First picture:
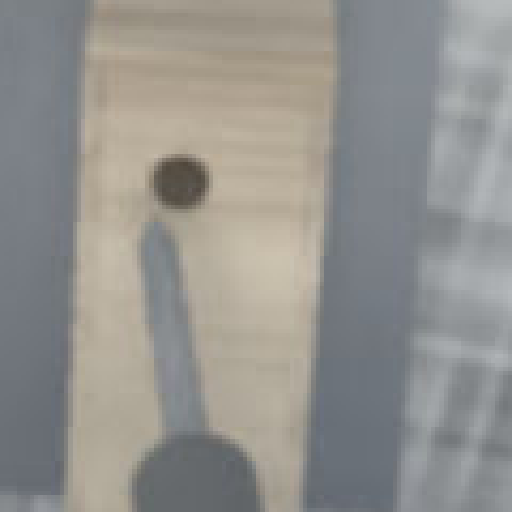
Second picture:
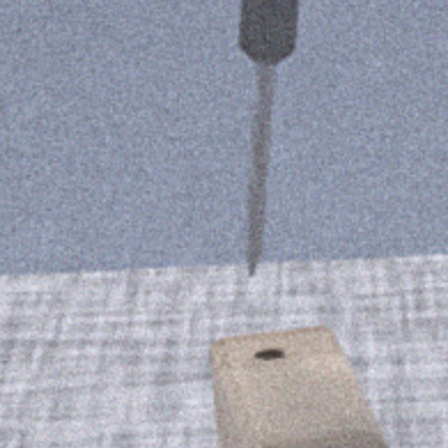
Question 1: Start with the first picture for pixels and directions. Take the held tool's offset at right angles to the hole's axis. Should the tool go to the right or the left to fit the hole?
It should go to the right.
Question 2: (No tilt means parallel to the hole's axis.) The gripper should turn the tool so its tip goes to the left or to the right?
So the tip goes to the right.
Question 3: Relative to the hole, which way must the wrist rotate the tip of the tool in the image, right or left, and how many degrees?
Right, 7 degrees
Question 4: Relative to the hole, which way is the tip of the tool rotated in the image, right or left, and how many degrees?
Left, 7 degrees
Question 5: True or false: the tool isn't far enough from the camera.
True
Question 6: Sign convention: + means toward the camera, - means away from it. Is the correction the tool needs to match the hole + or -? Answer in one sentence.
The correction is -.
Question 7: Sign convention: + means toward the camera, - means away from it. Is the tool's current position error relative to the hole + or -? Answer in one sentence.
The error is +.
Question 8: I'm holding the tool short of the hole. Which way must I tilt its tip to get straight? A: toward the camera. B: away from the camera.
B
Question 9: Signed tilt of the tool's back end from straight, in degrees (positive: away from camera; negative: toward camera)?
+6°
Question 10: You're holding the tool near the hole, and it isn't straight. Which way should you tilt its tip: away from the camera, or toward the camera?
away
